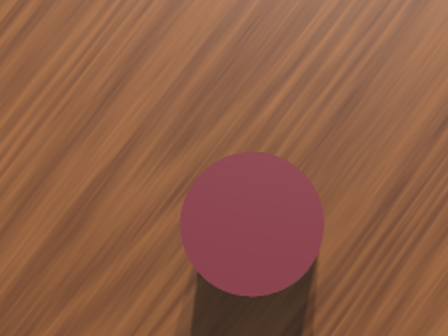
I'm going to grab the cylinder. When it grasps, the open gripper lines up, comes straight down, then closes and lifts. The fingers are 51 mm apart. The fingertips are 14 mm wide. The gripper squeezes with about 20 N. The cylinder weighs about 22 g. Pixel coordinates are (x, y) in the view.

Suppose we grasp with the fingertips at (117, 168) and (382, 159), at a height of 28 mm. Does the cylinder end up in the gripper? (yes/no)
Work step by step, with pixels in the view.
Way in: clear.
The fingers overlap it by 23 mm from their tips.
Width at the pads: 21 mm
Once gripped, the pads press on it about 15° from head-on.
Weight: about 22 g
Center of mass: (257, 229), 10 mm horizontally from the middle of where it's gripped
The pads can hold that.
Answer: yes
